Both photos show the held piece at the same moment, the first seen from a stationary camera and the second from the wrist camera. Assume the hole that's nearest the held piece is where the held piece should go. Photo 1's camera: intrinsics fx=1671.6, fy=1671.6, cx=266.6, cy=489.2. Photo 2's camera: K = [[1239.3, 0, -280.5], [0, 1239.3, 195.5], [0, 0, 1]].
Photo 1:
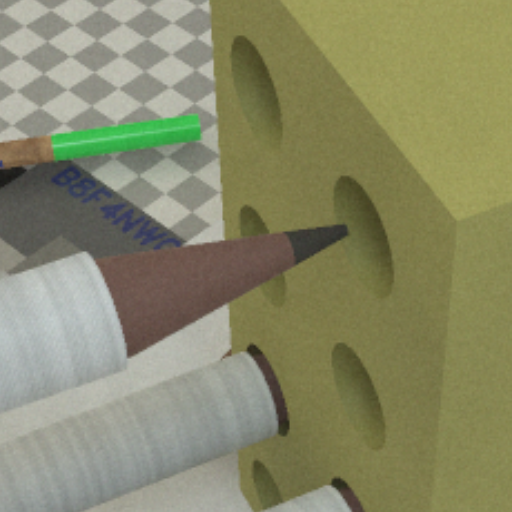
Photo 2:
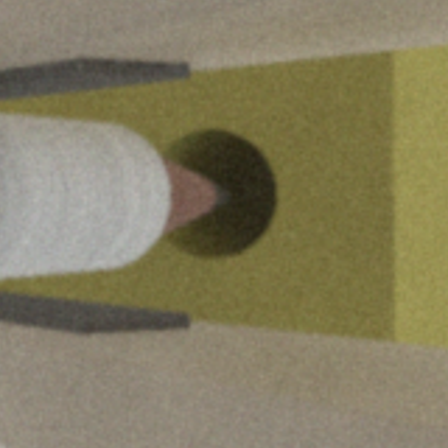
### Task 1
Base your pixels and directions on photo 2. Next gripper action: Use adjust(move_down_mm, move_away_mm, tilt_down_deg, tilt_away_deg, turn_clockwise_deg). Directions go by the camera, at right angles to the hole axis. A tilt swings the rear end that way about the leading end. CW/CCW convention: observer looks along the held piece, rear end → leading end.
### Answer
adjust(-0.4, 2.9, 2, 0, 0)
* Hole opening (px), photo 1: (362, 237)
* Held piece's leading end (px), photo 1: (346, 229)
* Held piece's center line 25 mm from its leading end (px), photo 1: (179, 286)
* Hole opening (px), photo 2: (210, 194)
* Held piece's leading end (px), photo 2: (223, 195)
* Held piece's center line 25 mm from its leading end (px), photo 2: (141, 195)
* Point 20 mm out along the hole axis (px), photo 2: (146, 199)
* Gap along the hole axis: 2.7 mm
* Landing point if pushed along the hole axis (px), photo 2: (231, 195)
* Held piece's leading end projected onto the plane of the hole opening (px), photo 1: (363, 223)
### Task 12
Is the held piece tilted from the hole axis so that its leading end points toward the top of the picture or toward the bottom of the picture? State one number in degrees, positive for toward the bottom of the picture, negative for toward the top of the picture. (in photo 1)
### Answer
1
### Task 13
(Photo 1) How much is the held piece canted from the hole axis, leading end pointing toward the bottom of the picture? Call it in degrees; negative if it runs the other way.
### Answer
1
